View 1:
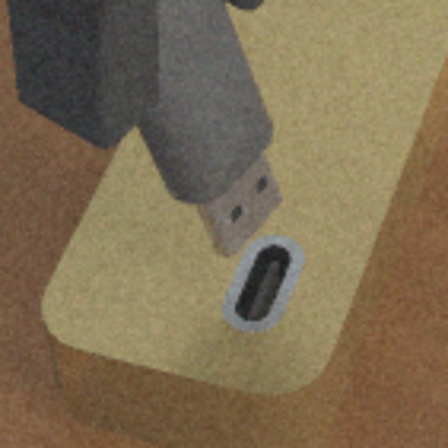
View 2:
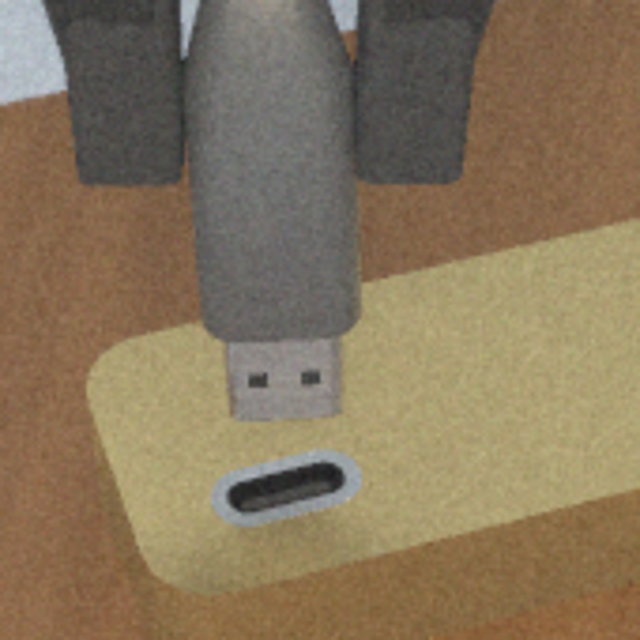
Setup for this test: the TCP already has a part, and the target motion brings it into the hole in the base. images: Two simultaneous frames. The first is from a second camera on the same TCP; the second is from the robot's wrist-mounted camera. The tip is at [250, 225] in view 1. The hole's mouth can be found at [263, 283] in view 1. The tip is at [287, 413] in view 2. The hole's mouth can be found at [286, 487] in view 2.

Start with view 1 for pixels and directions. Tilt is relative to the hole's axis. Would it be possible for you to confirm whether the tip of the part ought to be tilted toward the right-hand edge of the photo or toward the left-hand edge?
It ought to be tilted toward the left-hand edge.
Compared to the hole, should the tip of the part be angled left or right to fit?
Left.
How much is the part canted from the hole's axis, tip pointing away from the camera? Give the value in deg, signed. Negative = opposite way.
-10
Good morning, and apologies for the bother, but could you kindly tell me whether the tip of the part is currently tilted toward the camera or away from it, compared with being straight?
Toward
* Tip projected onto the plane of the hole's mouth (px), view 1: [252, 275]
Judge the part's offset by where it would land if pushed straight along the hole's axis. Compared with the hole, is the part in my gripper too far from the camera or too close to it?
It's too far from the camera.
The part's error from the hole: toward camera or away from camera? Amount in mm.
Away from camera, 0.9 mm.
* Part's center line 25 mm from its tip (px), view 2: [266, 66]
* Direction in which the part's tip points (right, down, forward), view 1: [0.36, 0.67, 0.65]
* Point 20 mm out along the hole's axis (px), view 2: [284, 289]
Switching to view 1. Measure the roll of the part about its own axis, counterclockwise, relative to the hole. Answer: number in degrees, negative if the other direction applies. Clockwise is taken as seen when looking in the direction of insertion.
-17
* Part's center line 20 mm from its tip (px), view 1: [167, 34]
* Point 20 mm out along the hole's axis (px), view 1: [259, 120]
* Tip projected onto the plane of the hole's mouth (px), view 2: [287, 474]
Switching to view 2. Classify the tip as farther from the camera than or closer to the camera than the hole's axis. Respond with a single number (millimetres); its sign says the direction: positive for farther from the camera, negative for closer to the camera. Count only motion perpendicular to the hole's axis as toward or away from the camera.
1.3
